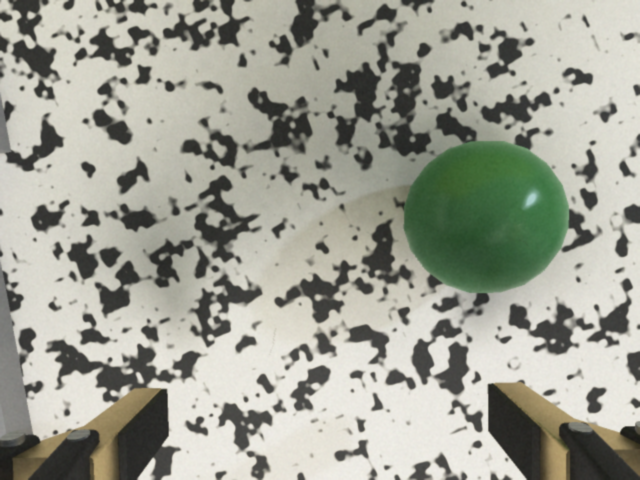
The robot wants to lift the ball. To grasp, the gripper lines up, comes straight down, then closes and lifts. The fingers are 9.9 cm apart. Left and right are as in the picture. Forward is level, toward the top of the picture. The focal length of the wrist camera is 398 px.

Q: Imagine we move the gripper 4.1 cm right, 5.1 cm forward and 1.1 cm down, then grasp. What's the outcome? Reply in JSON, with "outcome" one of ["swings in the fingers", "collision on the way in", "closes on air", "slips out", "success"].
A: {"outcome": "success"}

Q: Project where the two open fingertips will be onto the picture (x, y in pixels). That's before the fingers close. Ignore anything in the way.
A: (302, 247) and (601, 241)

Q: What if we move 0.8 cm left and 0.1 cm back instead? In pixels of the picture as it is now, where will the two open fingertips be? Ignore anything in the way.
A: (144, 415) and (461, 410)

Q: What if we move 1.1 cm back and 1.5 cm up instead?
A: (148, 474) and (508, 469)

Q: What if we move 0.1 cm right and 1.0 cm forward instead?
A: (172, 381) and (491, 375)
